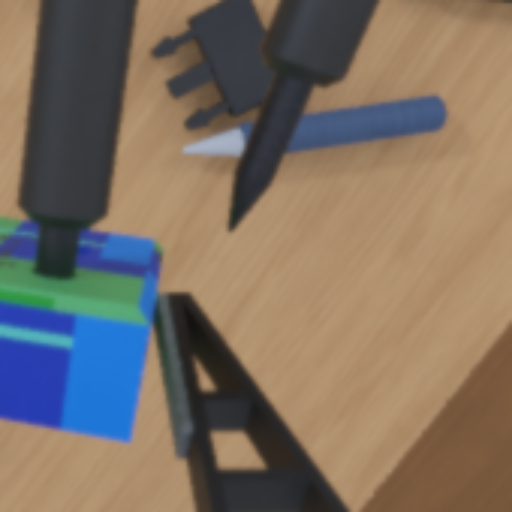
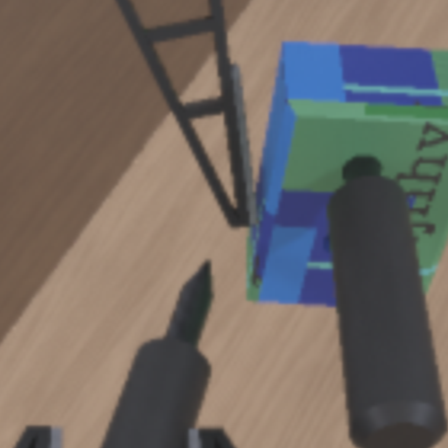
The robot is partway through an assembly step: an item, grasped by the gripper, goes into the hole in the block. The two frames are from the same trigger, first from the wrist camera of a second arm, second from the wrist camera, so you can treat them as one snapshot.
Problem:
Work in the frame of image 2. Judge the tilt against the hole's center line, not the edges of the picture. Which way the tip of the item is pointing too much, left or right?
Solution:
It points too much to the right.

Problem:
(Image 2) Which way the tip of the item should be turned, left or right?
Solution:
It should be turned to the left.

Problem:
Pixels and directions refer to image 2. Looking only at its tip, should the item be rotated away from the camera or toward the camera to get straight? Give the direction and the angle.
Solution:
Toward the camera, 4°

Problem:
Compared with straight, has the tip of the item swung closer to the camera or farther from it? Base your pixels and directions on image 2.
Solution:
farther

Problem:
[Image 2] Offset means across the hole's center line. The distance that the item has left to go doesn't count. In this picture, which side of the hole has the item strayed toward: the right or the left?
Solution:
It has strayed toward the left.
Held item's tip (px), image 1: (229, 231)
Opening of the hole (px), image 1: (69, 248)
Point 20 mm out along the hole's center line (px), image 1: (86, 121)
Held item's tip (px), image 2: (208, 261)
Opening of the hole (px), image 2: (341, 242)
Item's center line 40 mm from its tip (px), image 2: (150, 430)
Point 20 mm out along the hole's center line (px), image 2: (350, 323)
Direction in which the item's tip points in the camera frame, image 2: [0.29, -0.74, 0.60]
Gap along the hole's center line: 0.62 cm
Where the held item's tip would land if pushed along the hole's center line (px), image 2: (208, 237)
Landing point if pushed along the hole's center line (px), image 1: (222, 270)

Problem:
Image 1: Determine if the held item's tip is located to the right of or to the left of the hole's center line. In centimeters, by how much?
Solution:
Right, 2.38 cm
